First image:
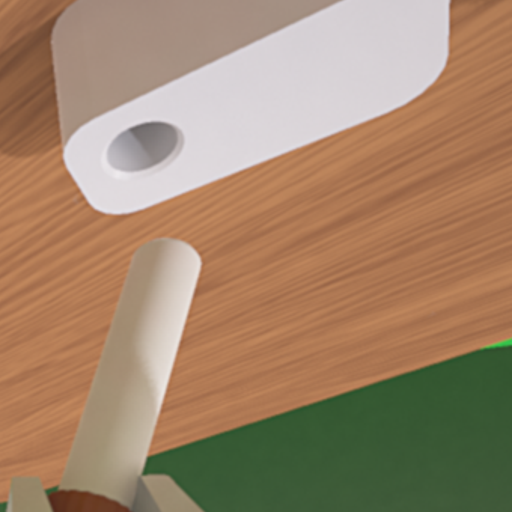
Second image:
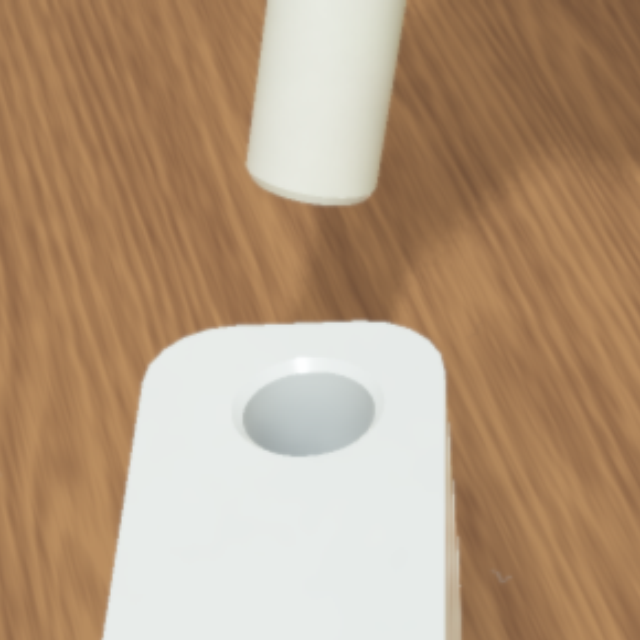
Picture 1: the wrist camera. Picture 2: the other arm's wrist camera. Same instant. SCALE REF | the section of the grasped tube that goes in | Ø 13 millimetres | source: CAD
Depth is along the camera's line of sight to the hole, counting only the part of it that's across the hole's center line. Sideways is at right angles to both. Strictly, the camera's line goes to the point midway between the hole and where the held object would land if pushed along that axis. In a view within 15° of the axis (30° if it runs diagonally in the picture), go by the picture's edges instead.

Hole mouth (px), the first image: [142, 151]
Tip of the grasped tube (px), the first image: [166, 259]
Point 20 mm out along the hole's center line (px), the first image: [153, 229]
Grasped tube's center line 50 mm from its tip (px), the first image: [100, 476]
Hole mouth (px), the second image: [307, 405]
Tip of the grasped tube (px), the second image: [310, 184]
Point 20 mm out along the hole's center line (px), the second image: [287, 257]
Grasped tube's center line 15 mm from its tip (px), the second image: [332, 34]
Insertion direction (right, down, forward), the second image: [0.02, 0.68, 0.73]
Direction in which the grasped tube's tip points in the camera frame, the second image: [-0.20, 0.85, 0.48]
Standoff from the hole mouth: 30 mm
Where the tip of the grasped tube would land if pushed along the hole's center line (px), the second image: [339, 418]
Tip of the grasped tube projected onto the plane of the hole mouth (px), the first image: [148, 136]

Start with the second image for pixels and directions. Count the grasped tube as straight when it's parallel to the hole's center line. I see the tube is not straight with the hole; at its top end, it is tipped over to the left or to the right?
It is tipped to the right.

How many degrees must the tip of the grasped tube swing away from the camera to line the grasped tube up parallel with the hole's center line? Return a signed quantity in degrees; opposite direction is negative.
15

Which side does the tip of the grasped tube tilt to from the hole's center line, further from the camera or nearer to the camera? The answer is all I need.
Nearer

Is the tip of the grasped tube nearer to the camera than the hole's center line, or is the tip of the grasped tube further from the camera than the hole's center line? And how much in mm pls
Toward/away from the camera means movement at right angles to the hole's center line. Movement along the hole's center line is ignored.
Nearer, 3 mm

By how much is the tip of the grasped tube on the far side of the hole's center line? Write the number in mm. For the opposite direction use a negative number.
-3

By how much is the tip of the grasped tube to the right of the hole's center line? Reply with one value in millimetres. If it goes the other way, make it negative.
3

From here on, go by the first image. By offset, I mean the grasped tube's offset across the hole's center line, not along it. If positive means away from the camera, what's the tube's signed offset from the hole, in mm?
-4 mm

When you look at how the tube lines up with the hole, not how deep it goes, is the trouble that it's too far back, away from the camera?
No
